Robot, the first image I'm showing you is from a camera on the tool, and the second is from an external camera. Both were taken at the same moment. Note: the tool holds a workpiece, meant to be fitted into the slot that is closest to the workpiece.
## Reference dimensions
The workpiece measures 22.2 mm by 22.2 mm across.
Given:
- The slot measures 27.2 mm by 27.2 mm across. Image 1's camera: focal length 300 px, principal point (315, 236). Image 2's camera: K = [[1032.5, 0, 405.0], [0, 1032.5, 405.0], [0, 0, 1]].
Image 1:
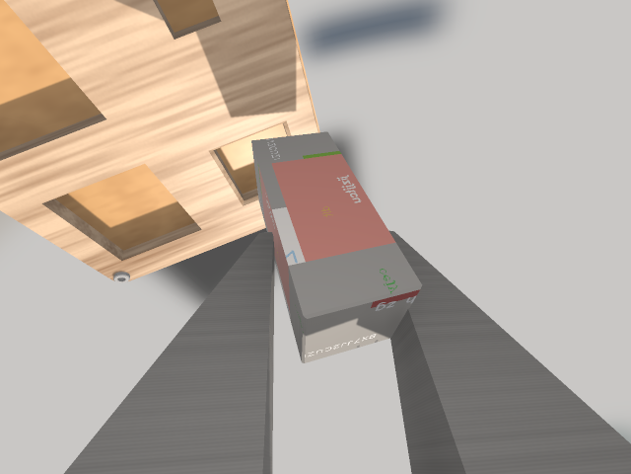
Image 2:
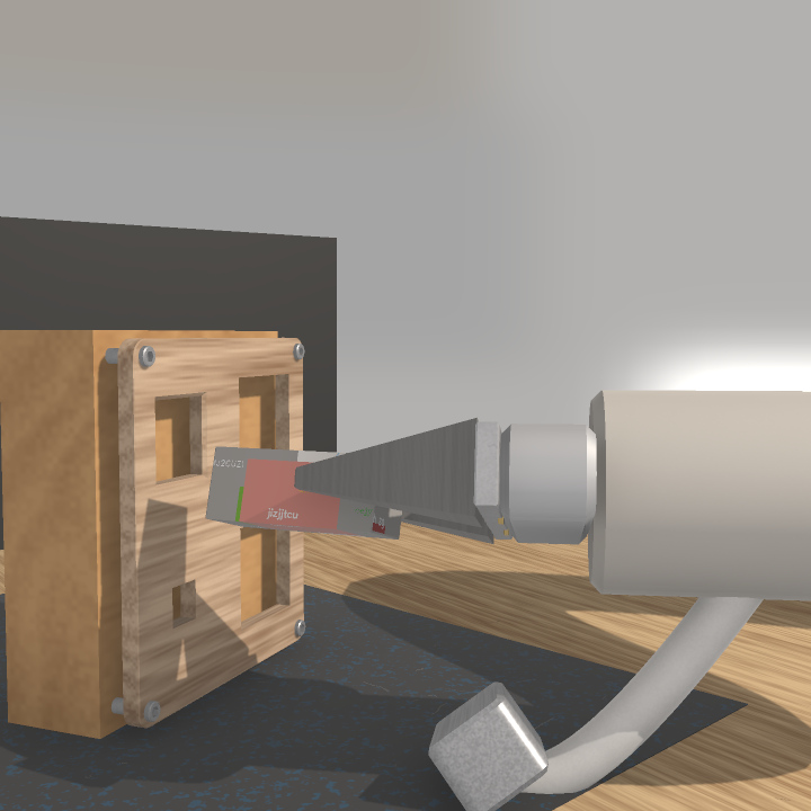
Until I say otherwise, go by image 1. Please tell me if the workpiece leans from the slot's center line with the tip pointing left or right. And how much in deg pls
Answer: 0°
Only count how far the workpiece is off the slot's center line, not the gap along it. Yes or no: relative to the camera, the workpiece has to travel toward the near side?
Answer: No
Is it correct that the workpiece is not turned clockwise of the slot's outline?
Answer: No
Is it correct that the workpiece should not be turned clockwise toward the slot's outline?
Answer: Yes
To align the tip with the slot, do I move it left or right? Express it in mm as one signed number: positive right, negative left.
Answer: -9.3
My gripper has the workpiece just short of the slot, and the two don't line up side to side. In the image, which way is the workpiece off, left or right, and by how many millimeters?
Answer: Right, 9.3 mm
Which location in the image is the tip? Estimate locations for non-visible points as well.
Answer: (290, 167)
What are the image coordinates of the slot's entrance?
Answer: (262, 167)
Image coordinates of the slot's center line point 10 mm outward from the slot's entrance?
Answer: (267, 183)
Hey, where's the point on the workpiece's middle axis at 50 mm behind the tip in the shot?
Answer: (347, 307)
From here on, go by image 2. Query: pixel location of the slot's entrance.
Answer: (182, 439)
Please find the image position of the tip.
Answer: (228, 487)
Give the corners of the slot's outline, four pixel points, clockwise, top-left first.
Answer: (157, 400), (204, 396), (205, 475), (158, 485)
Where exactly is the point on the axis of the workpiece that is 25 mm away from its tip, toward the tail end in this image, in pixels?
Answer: (299, 492)
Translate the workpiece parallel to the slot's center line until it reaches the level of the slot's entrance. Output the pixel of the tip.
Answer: (165, 483)
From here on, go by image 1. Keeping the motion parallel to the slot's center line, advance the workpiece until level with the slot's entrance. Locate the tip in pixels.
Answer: (275, 129)
